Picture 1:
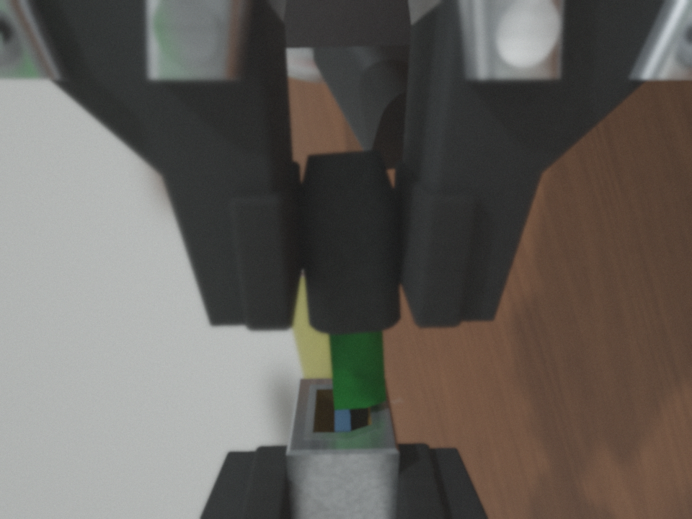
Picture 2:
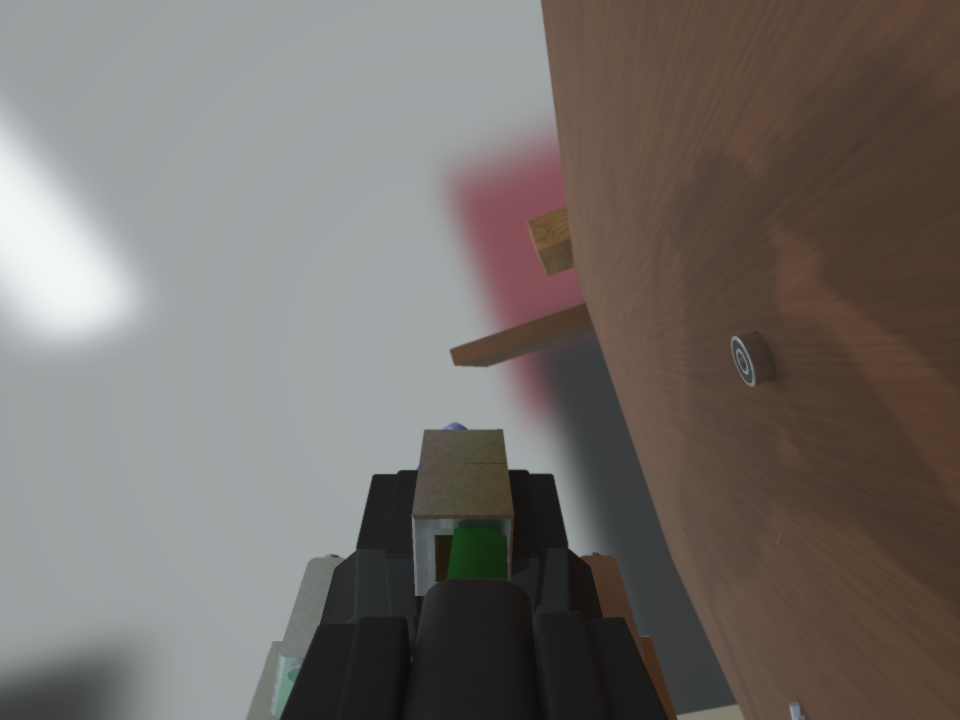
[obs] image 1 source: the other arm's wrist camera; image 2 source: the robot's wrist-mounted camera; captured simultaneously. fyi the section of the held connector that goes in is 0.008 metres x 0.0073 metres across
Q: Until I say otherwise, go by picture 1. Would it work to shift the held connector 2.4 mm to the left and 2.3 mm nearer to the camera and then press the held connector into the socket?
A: No. Tilt the held connector's tail end 4° to the right and 6° nearer to the camera, pivoting on its leading end. Then make that move, and slide it straight in.
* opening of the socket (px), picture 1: (342, 409)
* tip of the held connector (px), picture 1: (359, 392)
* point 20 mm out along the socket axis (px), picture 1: (341, 281)
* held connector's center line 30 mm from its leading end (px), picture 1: (345, 188)
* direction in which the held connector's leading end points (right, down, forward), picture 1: [0.07, 0.97, 0.24]
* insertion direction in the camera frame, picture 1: [0.00, 0.94, 0.34]
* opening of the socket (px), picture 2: (462, 558)
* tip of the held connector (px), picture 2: (480, 551)
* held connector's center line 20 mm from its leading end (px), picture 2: (474, 673)
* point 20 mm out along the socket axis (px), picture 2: (461, 694)
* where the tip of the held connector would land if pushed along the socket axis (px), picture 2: (480, 546)
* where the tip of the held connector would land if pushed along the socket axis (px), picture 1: (359, 398)
